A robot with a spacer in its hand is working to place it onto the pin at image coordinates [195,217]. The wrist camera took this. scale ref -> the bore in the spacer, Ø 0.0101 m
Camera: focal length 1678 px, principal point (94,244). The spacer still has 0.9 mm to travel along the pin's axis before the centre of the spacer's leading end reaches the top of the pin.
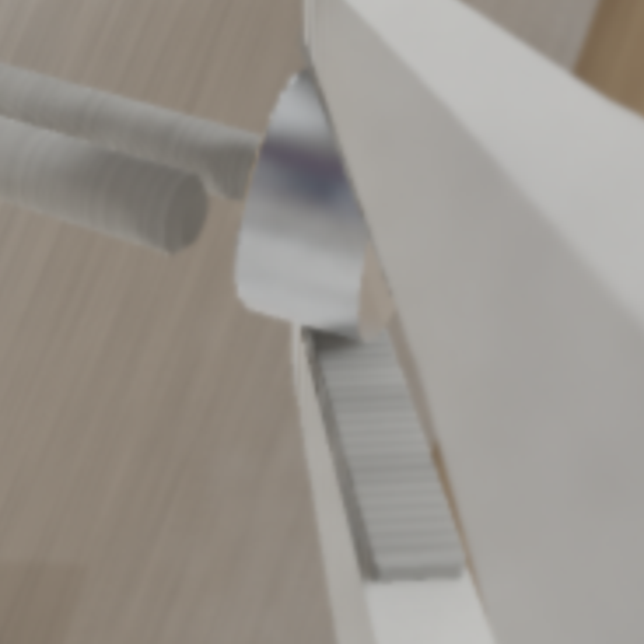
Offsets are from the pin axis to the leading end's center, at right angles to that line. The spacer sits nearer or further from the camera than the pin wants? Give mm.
Further, 15 mm.

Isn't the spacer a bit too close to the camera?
No

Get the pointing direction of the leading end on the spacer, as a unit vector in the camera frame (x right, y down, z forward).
[-0.90, -0.26, 0.36]

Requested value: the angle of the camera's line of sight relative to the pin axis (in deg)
68

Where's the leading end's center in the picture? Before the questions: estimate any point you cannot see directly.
(282,186)

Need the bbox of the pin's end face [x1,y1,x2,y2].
[181, 189, 208, 246]

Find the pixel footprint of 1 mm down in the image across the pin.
13.3

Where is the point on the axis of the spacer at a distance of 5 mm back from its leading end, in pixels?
(340,202)

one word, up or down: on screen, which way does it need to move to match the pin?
down

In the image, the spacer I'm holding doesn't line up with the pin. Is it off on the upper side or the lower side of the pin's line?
upper

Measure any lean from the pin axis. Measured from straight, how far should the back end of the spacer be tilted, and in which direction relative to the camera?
4°, toward the camera

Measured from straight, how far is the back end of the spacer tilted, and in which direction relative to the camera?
4°, away from the camera

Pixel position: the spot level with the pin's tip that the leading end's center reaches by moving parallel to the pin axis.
(273,184)

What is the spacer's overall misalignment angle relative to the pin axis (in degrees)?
4
